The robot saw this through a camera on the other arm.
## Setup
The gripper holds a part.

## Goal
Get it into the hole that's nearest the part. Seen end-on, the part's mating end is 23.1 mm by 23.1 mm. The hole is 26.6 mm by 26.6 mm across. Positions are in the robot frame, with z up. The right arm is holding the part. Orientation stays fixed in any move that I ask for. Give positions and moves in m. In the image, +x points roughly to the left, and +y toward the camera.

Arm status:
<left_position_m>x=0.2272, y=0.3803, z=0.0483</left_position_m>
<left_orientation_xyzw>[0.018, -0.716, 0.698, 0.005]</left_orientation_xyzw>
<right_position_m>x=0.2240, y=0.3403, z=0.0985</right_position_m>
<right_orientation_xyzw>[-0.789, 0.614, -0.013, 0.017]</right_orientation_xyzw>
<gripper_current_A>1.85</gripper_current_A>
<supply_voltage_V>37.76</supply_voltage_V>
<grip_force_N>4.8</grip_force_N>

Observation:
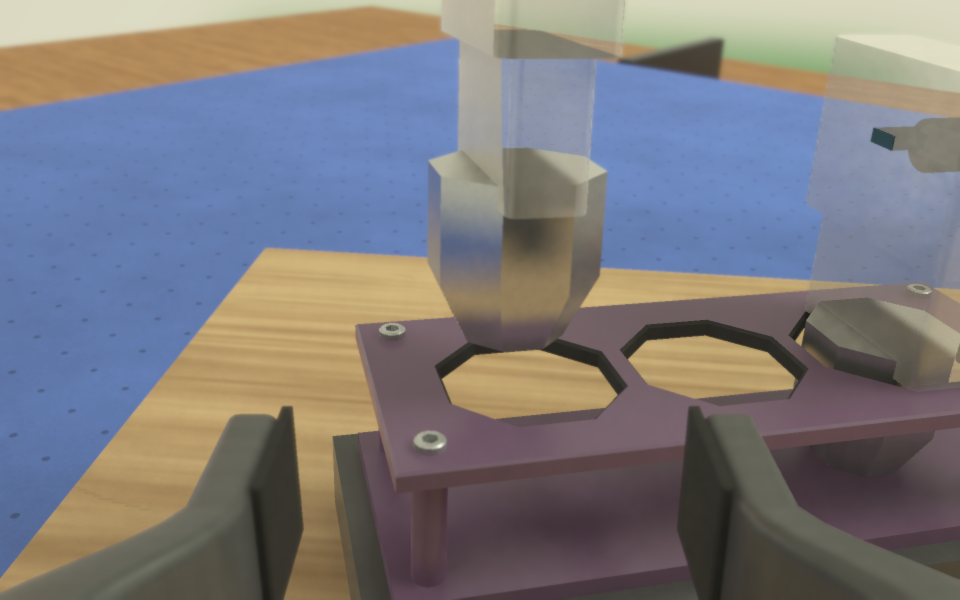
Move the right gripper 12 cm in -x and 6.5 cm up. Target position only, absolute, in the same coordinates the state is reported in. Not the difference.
x=0.1040, y=0.3403, z=0.1635
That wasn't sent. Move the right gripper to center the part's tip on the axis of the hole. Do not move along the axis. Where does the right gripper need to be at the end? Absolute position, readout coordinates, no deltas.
x=0.2205, y=0.3381, z=0.0985
